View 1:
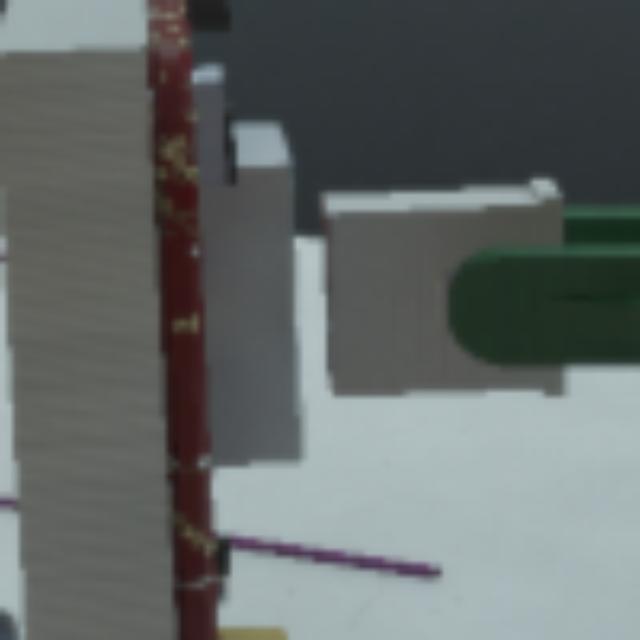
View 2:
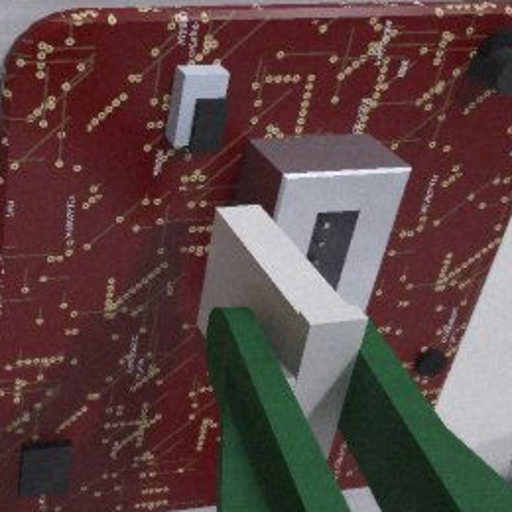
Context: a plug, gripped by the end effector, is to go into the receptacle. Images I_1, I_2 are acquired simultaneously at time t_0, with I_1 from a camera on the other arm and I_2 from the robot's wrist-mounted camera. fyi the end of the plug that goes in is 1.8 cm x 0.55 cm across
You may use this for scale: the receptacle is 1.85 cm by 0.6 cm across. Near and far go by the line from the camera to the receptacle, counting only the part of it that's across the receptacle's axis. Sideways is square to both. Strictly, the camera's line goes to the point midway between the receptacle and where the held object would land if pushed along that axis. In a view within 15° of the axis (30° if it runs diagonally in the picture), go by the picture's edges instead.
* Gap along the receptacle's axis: 2 mm
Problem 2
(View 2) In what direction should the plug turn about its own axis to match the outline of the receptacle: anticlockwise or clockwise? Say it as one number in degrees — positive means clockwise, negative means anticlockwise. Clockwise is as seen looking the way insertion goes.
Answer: 1.7
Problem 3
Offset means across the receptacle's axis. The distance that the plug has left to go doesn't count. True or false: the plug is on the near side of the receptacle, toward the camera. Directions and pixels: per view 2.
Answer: True
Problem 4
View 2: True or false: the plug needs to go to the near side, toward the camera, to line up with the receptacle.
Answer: False
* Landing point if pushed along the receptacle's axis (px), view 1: [302, 297]
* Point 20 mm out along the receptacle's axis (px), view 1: [490, 280]
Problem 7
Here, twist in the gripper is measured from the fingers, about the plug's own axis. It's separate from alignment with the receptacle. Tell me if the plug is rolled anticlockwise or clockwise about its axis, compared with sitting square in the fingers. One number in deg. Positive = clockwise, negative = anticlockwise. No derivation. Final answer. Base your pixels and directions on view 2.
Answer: 0.0
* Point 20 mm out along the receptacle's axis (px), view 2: [421, 379]
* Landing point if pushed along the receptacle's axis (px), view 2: [217, 254]
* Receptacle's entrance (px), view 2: [322, 269]
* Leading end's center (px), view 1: [326, 296]
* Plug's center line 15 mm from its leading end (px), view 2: [285, 348]
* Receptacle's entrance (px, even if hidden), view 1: [293, 288]
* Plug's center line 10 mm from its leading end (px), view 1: [432, 292]
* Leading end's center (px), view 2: [225, 265]
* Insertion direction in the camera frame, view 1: [-1.00, 0.05, 0.04]
